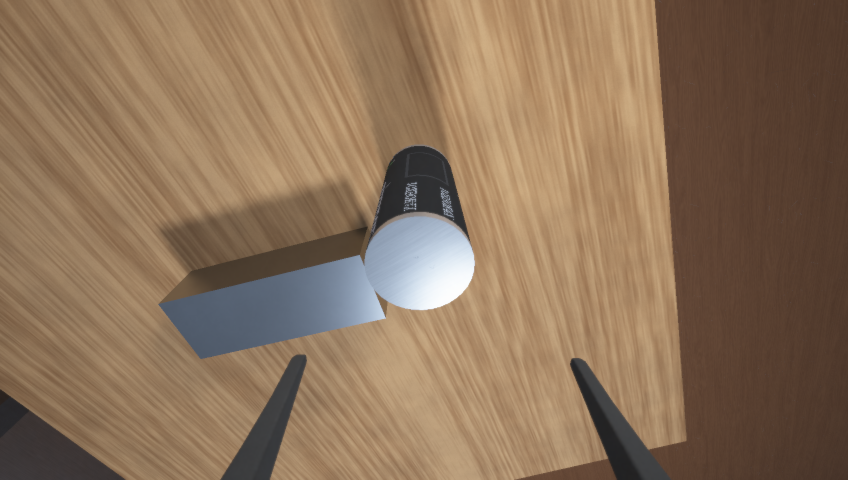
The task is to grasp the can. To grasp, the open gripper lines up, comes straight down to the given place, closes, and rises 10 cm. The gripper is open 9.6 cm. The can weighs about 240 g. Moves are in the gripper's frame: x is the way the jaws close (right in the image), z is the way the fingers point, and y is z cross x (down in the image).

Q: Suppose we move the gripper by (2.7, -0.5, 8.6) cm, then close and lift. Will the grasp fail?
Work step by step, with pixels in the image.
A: Open fingertips: (394, 236) and (563, 239)
Their height above the table: 10.1 cm
Way in: a finger hits the can at (383, 269).
Answer: Yes.
